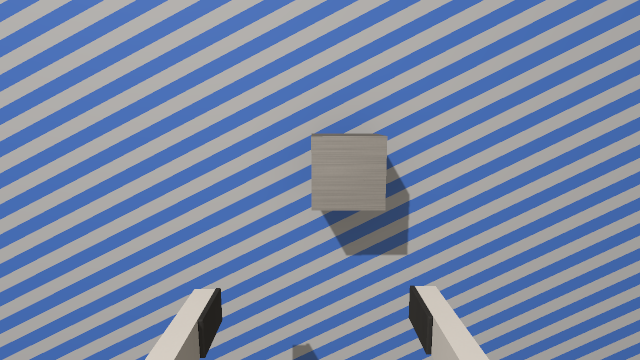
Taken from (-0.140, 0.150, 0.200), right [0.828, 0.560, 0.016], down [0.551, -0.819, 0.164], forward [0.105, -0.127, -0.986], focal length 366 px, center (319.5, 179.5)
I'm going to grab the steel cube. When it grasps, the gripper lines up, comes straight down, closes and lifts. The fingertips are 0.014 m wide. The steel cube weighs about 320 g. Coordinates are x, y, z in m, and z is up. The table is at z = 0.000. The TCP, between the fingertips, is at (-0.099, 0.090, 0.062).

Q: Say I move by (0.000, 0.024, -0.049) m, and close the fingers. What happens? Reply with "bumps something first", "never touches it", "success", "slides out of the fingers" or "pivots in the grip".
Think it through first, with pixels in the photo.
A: Open fingertips: (269, 221) and (412, 219)
Their height above the table: 0.012 m
Way in: clear.
Between the pads: nothing. They close 0.004 m to the side of it.
Answer: never touches it

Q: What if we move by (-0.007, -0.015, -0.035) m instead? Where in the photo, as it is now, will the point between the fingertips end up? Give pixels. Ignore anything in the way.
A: (287, 284)

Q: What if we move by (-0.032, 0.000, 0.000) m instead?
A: (249, 261)

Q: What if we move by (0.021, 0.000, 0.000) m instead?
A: (358, 329)

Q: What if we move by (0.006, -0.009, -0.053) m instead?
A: (314, 273)

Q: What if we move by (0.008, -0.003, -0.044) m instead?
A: (324, 275)
